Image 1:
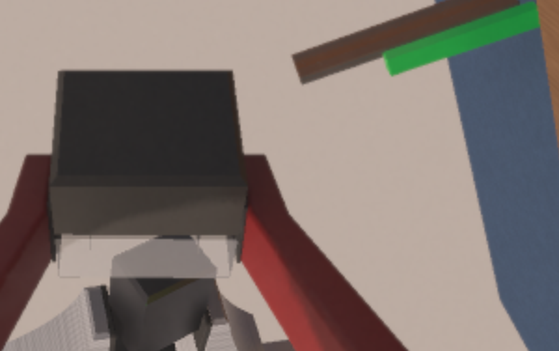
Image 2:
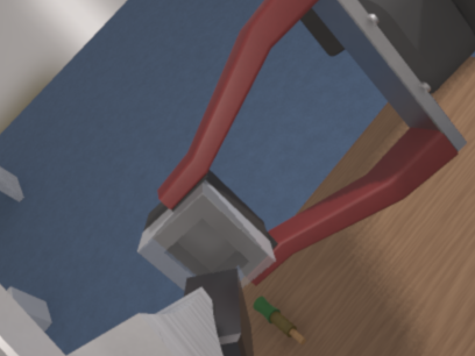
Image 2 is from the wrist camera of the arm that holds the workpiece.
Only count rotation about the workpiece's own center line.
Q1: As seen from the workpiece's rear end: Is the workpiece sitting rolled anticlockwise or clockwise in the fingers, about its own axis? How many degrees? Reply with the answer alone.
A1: Clockwise, 21°
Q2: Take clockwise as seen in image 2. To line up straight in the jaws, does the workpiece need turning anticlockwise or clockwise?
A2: Anticlockwise
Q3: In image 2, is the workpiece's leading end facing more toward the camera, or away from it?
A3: Away
